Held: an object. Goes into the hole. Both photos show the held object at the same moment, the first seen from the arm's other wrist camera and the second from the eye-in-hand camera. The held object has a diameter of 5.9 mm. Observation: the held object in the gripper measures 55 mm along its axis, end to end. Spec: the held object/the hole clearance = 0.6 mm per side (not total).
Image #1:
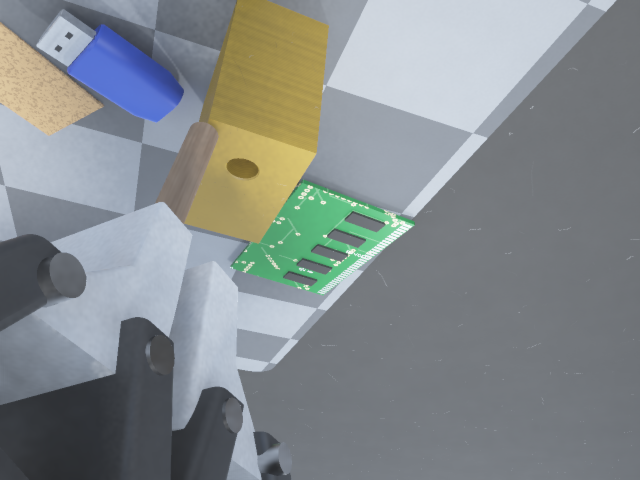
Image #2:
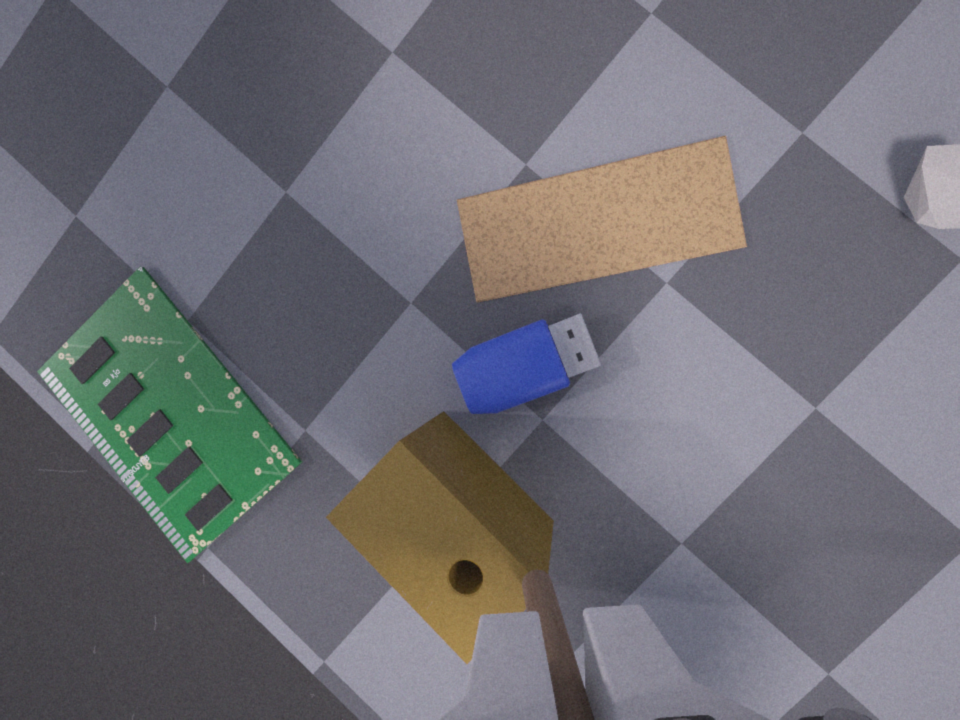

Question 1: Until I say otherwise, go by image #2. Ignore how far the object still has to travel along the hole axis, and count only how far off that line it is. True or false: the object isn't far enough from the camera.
True
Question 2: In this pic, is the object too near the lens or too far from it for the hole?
Too near
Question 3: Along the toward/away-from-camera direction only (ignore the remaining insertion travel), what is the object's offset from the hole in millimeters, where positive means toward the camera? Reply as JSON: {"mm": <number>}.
{"mm": 4}
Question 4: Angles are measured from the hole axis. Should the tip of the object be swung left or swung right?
It should be swung right.
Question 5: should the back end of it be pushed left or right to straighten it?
left
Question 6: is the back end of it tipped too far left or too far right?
right
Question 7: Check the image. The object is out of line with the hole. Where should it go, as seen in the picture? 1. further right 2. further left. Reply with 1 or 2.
2
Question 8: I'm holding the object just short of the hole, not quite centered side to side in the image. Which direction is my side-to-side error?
Rightward.
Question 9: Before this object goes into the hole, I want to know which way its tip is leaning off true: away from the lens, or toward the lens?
Away from the lens
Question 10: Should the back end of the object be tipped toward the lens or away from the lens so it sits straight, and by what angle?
Away from the lens, 2.8°
